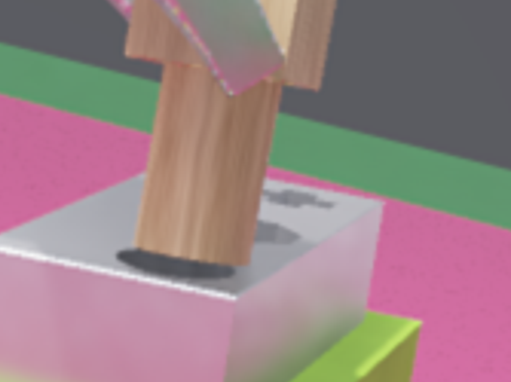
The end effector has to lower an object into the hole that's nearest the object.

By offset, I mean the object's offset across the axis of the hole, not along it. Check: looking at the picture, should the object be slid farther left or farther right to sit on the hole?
Farther left
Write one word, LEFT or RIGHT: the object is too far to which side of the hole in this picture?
RIGHT
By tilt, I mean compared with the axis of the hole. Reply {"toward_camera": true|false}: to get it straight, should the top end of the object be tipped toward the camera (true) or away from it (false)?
{"toward_camera": true}
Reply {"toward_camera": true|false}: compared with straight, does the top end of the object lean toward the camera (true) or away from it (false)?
{"toward_camera": false}
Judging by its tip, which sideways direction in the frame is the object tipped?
Left
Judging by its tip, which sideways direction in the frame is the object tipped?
Left
